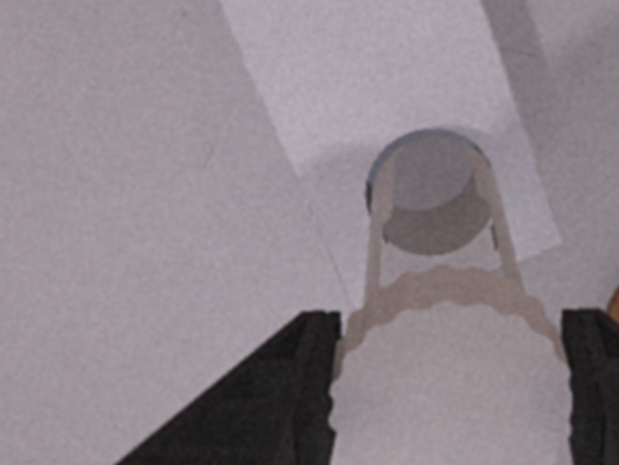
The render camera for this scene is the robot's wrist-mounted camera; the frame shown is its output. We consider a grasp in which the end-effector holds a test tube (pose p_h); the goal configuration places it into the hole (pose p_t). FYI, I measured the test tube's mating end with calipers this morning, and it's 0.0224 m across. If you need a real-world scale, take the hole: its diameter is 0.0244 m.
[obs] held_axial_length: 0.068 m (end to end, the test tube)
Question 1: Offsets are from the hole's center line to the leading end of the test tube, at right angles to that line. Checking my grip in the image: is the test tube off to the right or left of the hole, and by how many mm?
Right, 0.6 mm
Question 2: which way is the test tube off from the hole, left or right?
right
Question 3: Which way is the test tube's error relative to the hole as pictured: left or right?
Right
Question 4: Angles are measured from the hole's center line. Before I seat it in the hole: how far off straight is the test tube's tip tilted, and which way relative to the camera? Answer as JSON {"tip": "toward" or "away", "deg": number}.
{"tip": "toward", "deg": 4}
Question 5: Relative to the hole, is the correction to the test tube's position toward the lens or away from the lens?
Away from the lens
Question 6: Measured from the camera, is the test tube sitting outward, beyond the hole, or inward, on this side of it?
Inward
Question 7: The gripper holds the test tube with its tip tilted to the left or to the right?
The tip is tilted to the right.
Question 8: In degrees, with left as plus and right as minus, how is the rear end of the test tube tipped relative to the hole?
+5°
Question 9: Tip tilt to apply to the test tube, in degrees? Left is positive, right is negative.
+5°
